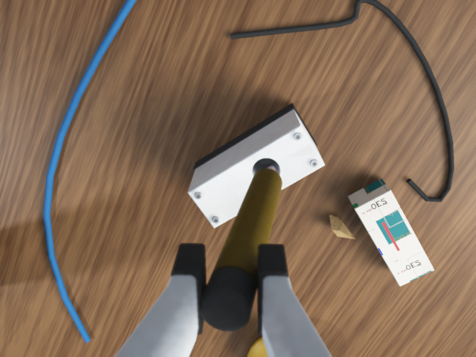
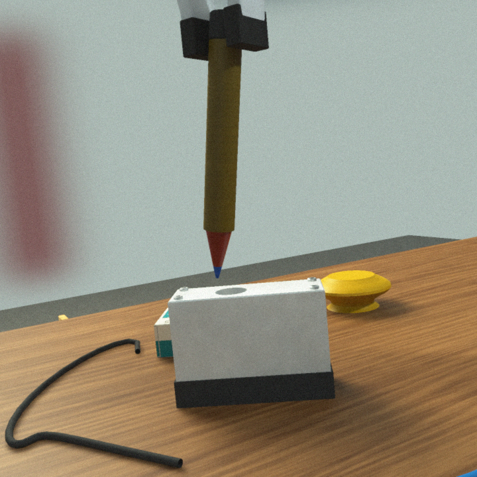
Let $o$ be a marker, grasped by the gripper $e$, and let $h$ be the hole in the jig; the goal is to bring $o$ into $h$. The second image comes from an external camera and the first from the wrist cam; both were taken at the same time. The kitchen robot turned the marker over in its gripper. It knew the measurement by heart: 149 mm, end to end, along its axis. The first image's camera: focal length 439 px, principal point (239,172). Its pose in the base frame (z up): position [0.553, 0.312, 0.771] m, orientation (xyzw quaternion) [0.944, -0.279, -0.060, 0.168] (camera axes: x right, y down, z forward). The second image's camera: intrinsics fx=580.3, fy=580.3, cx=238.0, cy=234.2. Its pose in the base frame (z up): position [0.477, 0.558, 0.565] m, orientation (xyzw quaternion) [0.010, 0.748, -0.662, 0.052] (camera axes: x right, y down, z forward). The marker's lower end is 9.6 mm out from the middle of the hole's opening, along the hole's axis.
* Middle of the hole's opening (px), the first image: (266,171)
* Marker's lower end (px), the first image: (272,166)
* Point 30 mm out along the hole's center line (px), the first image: (267,188)
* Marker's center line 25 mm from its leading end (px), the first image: (268,180)
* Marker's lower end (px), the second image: (217,277)
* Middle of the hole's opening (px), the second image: (231,291)
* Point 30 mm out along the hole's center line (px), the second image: (226,241)
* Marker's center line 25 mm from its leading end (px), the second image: (218,236)
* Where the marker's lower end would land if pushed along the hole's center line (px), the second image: (218,293)
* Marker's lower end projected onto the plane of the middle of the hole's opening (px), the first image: (272,161)
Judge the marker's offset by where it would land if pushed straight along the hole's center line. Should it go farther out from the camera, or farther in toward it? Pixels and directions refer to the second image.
Farther out from the camera, 3.3 mm.
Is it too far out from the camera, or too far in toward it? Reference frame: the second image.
Too far in toward the camera, 3.3 mm.
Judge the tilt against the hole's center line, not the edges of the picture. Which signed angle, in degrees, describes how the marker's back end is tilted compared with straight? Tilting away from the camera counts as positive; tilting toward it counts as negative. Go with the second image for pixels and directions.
-6°
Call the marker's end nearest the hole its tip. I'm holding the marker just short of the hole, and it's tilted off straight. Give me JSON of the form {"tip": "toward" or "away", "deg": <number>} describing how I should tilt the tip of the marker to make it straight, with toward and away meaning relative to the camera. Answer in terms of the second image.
{"tip": "toward", "deg": 6}
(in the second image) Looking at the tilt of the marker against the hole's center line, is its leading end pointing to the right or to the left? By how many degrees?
7° left
